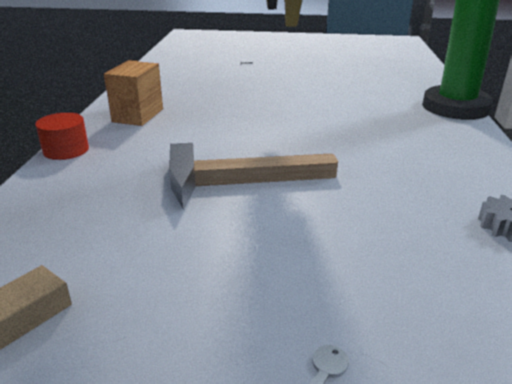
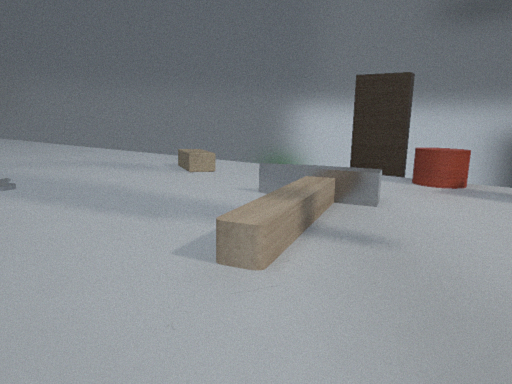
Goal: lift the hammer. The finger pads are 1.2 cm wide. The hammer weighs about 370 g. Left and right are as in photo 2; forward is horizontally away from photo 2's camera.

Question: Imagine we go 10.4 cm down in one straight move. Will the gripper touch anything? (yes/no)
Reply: no
